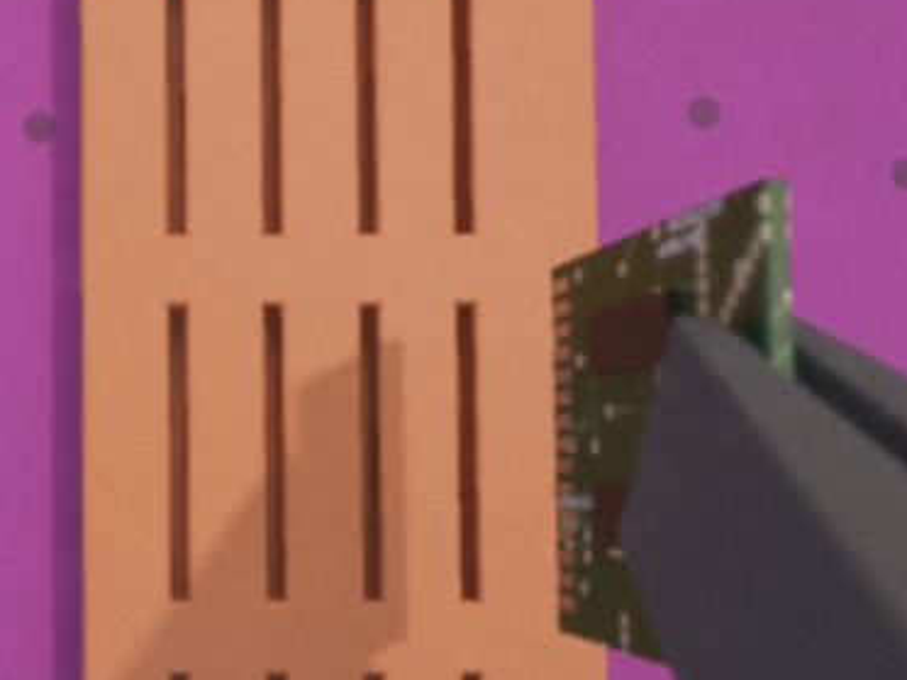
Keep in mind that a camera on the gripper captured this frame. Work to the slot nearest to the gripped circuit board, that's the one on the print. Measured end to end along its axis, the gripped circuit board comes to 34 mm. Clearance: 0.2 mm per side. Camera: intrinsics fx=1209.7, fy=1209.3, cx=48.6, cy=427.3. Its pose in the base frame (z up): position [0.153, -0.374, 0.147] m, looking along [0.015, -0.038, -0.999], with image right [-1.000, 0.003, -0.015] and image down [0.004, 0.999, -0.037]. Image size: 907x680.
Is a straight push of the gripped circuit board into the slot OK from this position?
Yes. It's lined up and straight, so guide it straight in.
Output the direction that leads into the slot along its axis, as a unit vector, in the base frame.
[0.00, 0.00, -1.00]
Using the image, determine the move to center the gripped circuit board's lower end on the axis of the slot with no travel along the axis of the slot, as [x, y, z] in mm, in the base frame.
[0.0, -0.2, 0.0]
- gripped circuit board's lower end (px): (562, 448)
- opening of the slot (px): (468, 452)
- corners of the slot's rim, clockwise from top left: (456, 303), (475, 303), (480, 602), (461, 602)
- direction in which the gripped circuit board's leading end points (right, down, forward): [0.02, 0.04, 1.00]
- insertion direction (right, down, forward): [0.01, 0.04, 1.00]
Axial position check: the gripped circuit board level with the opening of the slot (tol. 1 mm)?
no
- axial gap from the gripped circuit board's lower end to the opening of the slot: 25.5 mm
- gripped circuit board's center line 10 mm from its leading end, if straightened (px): (612, 446)
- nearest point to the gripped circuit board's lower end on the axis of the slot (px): (562, 447)
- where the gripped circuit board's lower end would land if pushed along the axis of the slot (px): (468, 453)
